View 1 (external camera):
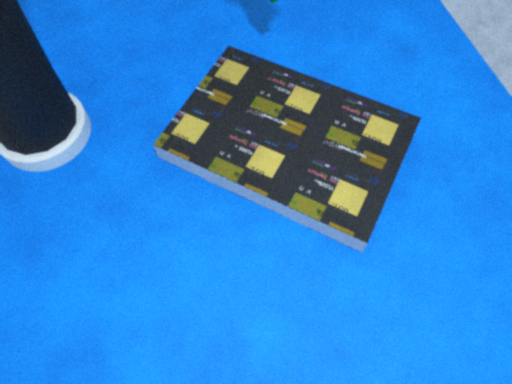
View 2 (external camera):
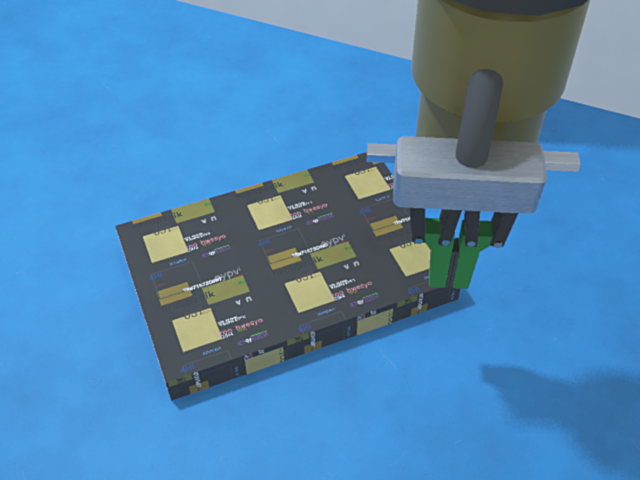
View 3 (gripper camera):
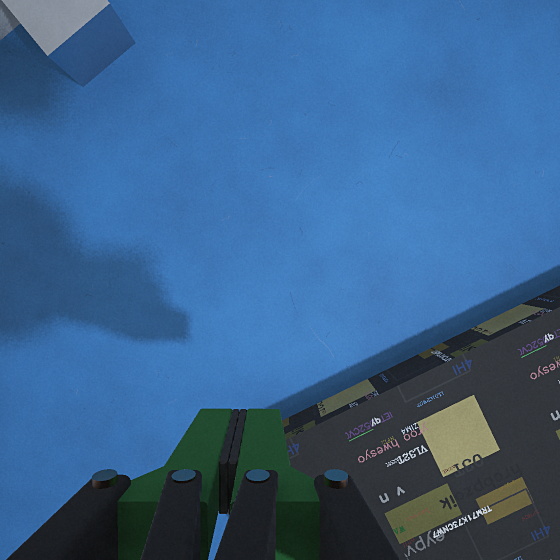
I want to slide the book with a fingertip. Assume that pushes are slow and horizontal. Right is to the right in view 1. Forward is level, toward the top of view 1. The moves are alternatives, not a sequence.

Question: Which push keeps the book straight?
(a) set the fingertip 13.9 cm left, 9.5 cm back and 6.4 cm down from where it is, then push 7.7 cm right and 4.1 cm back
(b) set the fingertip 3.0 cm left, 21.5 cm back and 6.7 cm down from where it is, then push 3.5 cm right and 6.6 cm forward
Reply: (b)
